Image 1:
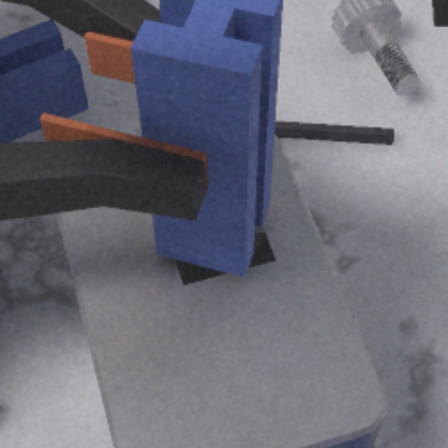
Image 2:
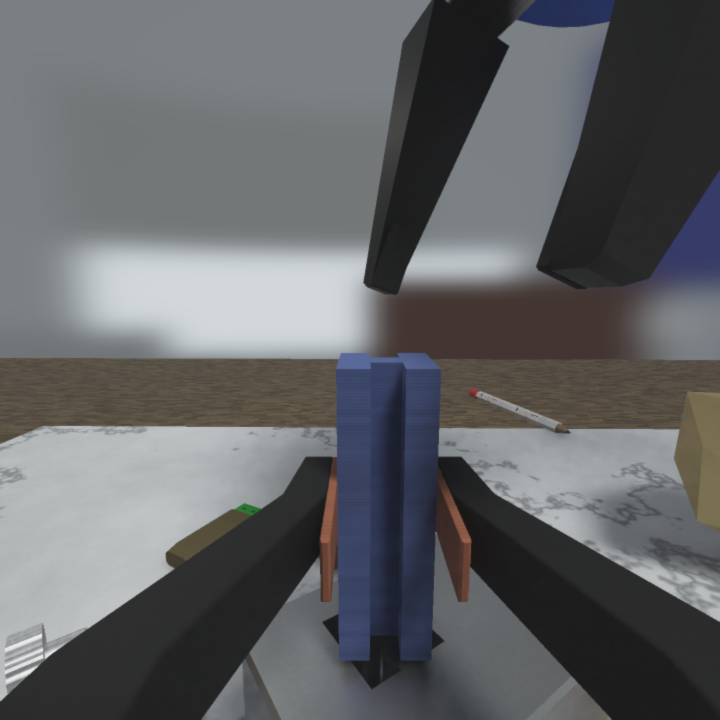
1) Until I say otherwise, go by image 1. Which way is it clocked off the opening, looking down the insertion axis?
Clockwise
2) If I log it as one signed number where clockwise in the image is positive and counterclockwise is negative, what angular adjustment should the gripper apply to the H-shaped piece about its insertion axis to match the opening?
-34°
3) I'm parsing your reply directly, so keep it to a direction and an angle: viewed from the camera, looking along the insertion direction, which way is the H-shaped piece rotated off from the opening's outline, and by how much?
clockwise 34°
